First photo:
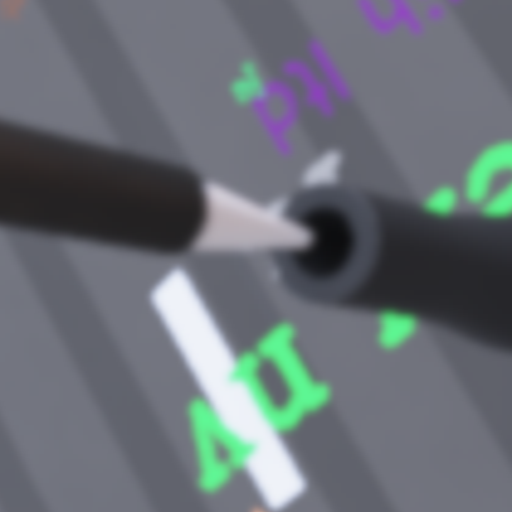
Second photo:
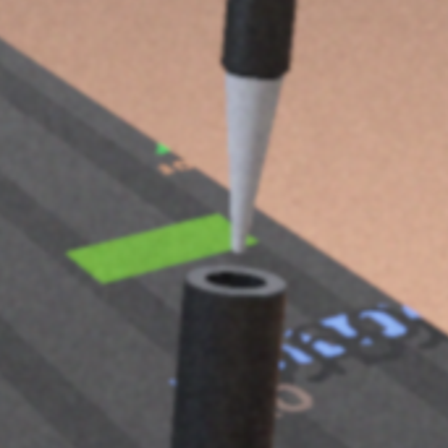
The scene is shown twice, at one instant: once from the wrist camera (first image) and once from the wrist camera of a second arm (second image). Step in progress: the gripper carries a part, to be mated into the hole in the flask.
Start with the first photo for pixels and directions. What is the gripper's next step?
It's lined up and straight, so push it straight in.
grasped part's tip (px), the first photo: (303, 238)
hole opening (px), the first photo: (322, 242)
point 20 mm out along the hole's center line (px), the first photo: (222, 221)
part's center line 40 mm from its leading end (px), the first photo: (78, 190)
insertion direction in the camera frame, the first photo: [0.54, 0.13, 0.83]
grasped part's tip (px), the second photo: (238, 250)
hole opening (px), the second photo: (235, 280)
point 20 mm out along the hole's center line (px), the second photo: (247, 135)
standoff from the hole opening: 4.1 mm
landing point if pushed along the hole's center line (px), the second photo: (235, 280)
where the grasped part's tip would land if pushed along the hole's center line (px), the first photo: (322, 242)
